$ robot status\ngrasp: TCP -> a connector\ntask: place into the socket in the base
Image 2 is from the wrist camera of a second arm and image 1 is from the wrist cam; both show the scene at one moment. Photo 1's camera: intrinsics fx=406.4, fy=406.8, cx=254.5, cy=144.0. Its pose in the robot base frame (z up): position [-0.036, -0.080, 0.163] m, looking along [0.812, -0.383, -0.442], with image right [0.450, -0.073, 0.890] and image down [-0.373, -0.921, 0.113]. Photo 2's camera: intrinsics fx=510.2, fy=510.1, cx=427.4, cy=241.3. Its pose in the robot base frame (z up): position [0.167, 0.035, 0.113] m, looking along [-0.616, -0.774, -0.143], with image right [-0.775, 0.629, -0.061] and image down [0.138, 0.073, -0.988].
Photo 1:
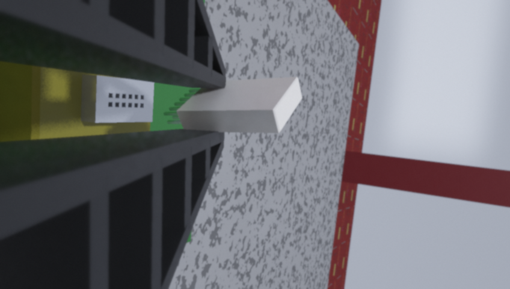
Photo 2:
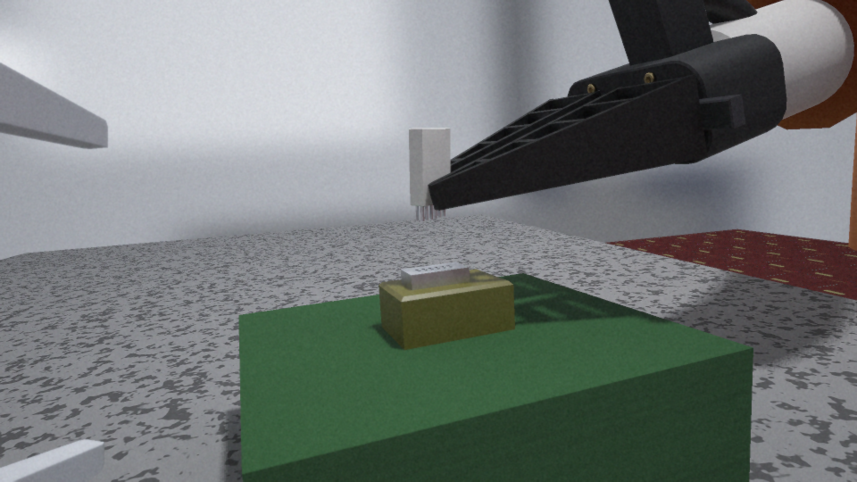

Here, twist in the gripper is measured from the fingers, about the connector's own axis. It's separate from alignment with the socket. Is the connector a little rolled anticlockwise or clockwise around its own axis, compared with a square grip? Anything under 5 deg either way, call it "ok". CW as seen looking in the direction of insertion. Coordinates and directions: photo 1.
Anticlockwise

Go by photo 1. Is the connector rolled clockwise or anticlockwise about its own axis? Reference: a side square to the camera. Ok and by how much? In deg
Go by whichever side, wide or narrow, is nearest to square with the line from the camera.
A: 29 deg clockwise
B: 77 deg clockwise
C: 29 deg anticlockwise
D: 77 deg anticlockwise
C

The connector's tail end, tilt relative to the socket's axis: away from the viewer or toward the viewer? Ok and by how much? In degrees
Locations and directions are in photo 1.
1 deg toward

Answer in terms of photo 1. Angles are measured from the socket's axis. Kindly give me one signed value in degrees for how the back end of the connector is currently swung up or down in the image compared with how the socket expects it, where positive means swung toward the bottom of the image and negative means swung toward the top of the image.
-5°

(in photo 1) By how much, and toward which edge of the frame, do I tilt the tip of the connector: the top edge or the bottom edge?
5° toward the top edge

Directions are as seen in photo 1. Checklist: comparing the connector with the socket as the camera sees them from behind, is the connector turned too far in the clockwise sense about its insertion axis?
No

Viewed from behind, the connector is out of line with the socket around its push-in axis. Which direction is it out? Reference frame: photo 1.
Counterclockwise

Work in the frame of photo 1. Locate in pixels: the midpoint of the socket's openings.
[127, 100]

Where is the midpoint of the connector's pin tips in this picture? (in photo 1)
[179, 105]

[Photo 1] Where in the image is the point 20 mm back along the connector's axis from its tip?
[242, 104]

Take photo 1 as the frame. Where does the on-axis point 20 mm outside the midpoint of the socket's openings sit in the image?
[182, 105]

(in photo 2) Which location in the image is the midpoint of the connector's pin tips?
[430, 218]

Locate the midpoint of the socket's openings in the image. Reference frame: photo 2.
[434, 268]

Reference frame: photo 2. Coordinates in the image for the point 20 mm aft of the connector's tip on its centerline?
[430, 164]

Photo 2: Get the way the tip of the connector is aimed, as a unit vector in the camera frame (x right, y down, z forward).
[0.01, 0.98, 0.22]

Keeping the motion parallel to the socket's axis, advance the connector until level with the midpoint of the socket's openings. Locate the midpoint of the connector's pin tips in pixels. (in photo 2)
[433, 268]

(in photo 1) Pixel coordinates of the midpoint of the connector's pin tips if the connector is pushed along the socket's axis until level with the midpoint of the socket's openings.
[127, 101]

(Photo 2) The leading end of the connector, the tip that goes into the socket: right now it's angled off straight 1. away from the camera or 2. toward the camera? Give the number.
1

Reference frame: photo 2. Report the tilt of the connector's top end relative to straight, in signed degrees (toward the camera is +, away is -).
+4°
